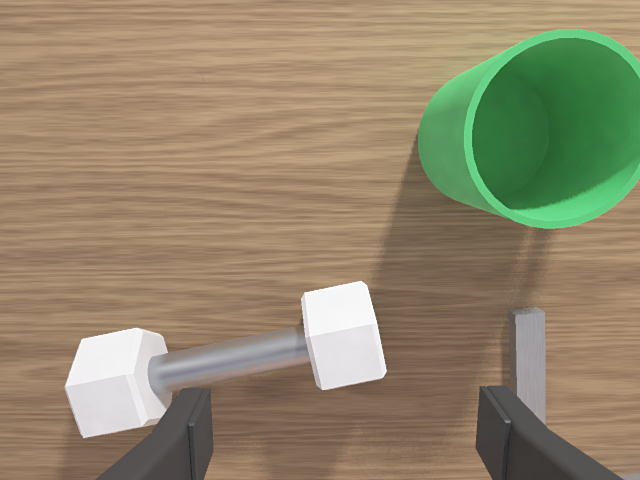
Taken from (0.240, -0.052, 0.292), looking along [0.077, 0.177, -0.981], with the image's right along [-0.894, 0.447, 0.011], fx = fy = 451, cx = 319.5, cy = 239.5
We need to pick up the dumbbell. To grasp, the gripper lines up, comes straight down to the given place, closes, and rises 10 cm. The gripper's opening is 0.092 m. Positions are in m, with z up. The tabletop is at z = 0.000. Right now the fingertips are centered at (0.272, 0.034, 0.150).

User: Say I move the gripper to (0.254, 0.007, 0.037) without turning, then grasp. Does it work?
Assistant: No

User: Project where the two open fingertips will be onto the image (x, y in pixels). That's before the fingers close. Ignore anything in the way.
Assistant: (259, 256) and (418, 255)

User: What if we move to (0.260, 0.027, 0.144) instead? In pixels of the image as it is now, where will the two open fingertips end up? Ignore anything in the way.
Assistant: (236, 380) and (494, 378)

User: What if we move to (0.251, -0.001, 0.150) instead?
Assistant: (215, 307) and (494, 305)

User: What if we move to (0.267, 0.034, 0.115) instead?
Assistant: (241, 365) and (458, 363)

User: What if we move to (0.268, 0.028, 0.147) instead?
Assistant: (216, 395) and (477, 393)

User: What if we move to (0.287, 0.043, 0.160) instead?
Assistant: (179, 478) and (455, 476)

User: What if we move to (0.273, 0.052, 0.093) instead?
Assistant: (254, 381) and (446, 379)

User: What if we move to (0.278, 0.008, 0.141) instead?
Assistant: (166, 352) and (423, 350)
